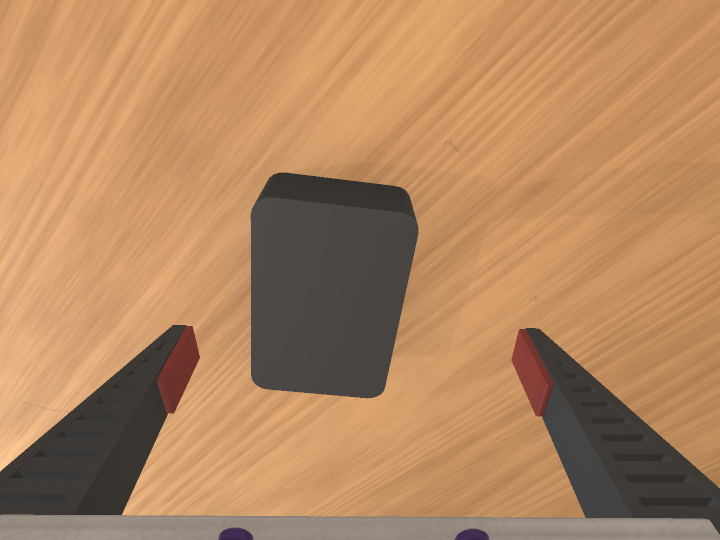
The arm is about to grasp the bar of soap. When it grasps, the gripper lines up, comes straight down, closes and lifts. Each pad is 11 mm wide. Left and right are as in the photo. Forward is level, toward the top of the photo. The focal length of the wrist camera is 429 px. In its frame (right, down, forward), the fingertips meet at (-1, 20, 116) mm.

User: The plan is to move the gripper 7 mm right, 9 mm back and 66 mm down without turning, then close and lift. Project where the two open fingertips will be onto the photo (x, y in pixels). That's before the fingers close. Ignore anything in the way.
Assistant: (269, 254) and (477, 257)

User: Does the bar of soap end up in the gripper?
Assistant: No.
